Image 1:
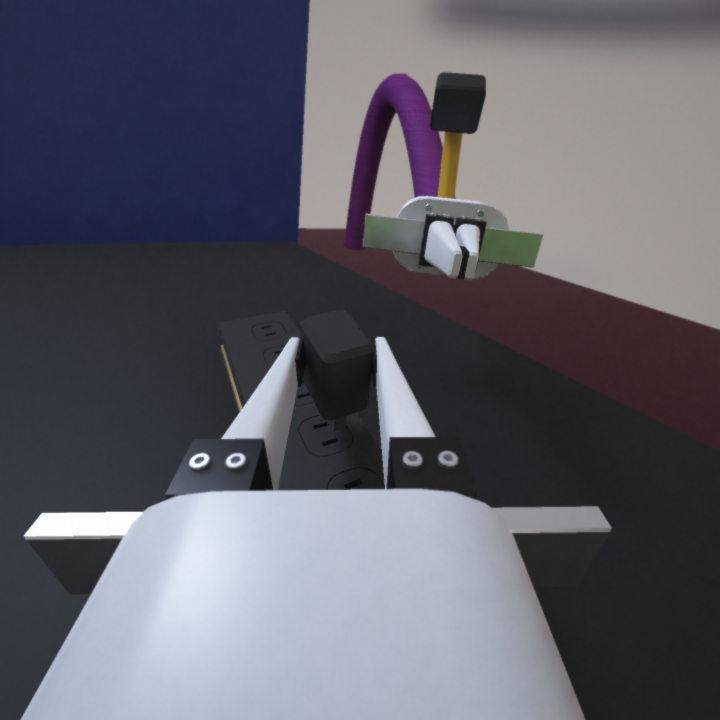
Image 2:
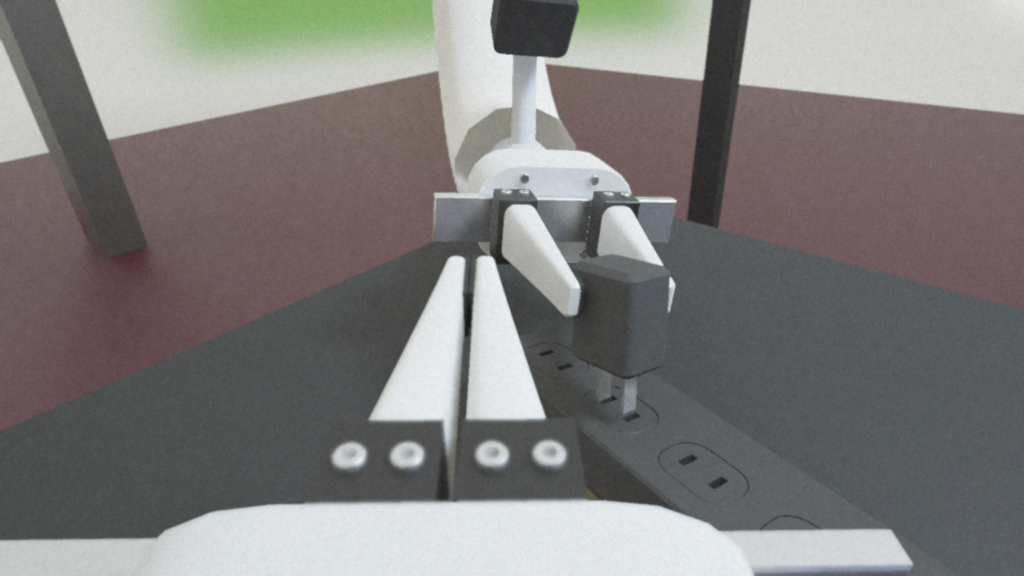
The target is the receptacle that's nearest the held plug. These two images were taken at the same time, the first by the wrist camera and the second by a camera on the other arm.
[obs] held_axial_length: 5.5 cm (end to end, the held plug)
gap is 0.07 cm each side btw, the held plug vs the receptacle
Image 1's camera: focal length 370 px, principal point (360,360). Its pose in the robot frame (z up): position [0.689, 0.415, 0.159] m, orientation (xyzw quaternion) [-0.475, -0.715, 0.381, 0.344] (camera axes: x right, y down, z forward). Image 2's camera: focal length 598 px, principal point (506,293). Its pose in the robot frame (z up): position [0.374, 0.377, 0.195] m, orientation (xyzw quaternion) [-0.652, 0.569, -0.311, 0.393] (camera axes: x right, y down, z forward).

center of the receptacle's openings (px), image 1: (325,433)
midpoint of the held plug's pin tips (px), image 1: (334,419)
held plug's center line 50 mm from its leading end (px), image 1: (336,339)
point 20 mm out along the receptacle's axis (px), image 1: (323,401)
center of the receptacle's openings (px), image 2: (619,408)
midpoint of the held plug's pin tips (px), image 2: (615,405)
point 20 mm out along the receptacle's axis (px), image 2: (628,364)
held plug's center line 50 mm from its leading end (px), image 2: (620,276)
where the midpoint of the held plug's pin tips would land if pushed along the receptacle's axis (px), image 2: (613,416)
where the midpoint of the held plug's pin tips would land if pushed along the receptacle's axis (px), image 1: (334,427)

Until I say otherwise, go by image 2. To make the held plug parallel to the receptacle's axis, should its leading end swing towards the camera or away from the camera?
away

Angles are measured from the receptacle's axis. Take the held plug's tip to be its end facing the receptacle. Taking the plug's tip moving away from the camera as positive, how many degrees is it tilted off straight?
-7°

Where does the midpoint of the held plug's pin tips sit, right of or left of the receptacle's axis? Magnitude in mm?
left, 1.9 mm

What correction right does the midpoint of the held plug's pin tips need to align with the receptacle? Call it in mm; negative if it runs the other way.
+1.9

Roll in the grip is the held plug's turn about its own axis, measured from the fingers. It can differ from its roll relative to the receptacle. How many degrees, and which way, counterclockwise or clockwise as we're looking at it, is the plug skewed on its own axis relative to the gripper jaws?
25 degrees counterclockwise

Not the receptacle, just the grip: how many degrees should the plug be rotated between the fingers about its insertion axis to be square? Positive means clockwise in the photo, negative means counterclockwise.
25°

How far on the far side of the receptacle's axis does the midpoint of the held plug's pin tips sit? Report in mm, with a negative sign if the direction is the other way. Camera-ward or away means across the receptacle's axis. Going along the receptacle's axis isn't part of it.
-6.0

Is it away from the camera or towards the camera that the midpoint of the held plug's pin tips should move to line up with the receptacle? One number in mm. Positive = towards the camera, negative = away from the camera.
-6.0

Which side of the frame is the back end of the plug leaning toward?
Left

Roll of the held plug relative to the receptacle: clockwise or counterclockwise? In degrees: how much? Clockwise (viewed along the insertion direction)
counterclockwise, 1°
